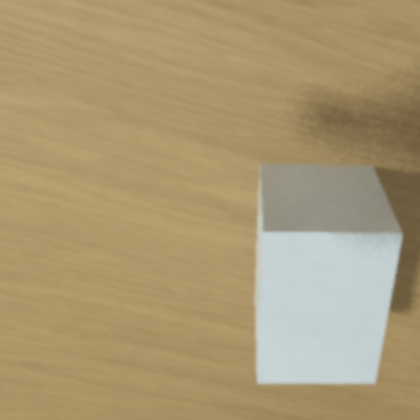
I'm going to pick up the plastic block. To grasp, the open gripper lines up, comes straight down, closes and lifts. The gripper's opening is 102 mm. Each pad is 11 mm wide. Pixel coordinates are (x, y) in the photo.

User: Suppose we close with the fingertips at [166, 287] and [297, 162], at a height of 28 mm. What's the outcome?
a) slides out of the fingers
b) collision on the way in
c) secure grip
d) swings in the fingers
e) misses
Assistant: a
